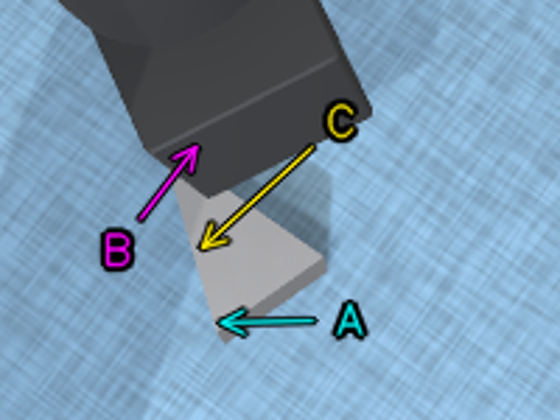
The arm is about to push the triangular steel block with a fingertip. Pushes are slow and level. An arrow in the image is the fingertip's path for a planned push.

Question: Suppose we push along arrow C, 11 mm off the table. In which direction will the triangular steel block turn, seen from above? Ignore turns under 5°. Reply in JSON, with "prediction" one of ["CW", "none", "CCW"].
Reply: {"prediction": "CCW"}
